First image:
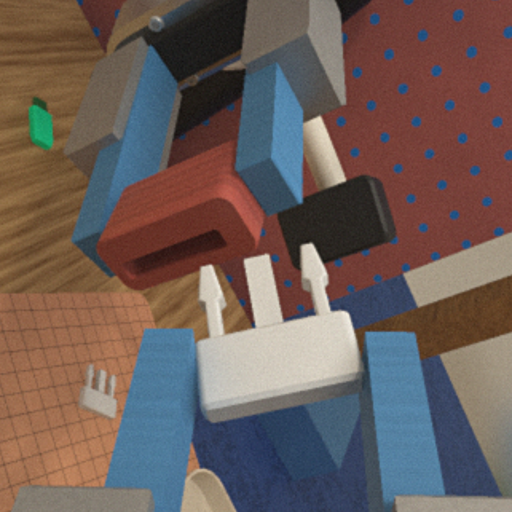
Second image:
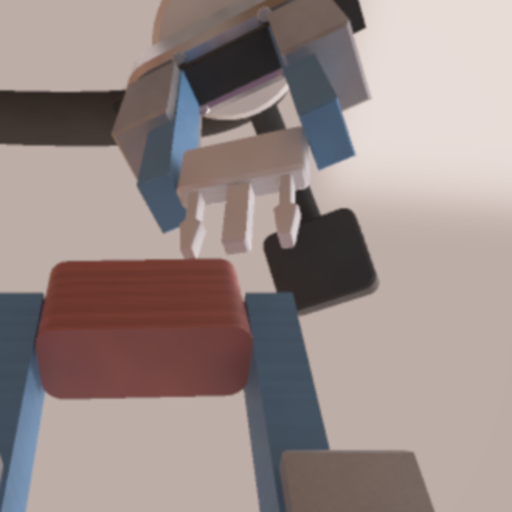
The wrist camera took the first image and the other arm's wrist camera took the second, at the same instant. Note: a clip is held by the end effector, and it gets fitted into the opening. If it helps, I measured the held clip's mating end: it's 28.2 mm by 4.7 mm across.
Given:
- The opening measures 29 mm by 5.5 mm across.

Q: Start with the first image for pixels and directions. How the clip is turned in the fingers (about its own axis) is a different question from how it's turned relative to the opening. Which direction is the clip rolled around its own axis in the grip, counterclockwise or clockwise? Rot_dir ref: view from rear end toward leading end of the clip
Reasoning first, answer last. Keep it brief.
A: Across its leading end, its midline runs from (201, 273) to (313, 249)
Square in the fingers, that would run from (200, 269) to (313, 254)
So it's rolled about 7° counterclockwise
Final answer: counterclockwise

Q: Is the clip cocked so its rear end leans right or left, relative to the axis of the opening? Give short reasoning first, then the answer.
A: Leading end at (257, 261)
30 mm back along its center line: (280, 376)
If it were straight, that would be at (236, 362)
The difference has a component of 47.4 px right
At about 5.12 px/mm, that's 47.4 / 5.12 = 9.3 mm
Its rear end leans asin(9.3 / 30) = 18° that way, so its leading end points left
Final answer: right

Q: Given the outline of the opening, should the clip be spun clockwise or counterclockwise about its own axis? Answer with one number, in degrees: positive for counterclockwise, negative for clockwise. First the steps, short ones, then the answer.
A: Across its leading end, its midline runs from (201, 273) to (313, 249)
Matched to the opening, that would run from (209, 284) to (308, 237)
So it's rolled about 20° clockwise
Final answer: 20

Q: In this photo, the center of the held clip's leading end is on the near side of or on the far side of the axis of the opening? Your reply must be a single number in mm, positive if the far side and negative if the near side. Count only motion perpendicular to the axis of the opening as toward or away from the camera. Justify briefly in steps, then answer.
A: The first image: leading end at (257, 261), opening at (172, 255)
The second image: leading end at (235, 248), opening at (134, 285)
Let g be the gap along the axis, d the offset away from the first image's camera, and s the offset to the right in the first image
s ≈ 19.3 mm
In the first image it looks -5.3 mm out along the axis: 0.67 g + 0.74 d - 0.07 s = -5.3
In the second image it looks 22.9 mm across the axis (right is positive): -0.71 d + 0.71 s = 22.9
Solving: g = 8.4 mm, d = -13.0 mm
Final answer: -13.0

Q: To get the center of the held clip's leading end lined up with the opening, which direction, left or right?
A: left

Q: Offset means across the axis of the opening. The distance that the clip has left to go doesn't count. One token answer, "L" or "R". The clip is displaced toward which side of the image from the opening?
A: R

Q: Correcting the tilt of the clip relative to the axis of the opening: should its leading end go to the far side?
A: yes

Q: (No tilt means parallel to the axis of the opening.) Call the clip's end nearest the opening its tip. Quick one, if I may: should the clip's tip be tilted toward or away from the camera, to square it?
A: Away

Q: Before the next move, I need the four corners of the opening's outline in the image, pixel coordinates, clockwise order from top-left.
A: (119, 264), (216, 228), (228, 245), (132, 280)

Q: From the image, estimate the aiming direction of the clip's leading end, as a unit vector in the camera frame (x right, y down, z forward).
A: [-0.16, -0.84, 0.53]

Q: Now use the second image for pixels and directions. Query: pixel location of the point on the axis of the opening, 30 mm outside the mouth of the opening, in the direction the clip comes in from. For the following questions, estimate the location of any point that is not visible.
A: (134, 218)

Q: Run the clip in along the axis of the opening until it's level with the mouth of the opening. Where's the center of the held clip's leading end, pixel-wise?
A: (241, 268)

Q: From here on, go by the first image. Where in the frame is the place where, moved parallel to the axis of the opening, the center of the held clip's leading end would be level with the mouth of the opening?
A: (262, 238)
